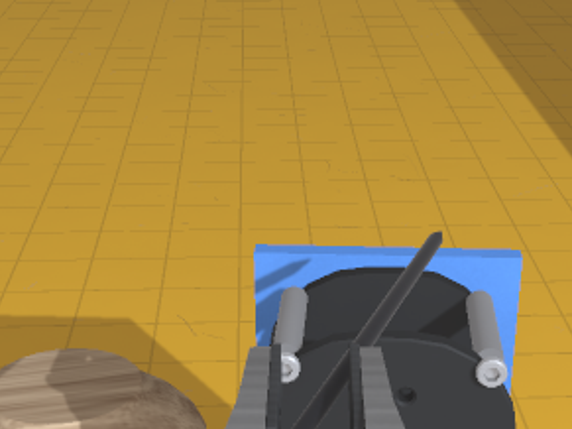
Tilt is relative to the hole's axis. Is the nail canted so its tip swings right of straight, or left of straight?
Right
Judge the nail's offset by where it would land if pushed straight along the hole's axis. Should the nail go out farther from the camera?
Yes
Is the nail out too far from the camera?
No
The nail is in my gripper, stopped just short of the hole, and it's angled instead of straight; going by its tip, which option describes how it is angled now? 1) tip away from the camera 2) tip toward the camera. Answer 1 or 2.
1
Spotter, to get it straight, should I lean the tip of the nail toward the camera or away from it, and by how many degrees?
Toward the camera, 2.4°
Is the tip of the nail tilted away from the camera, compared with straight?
Yes
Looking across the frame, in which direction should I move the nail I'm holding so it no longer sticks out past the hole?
To the left.
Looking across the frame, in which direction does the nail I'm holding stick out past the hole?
To the right.
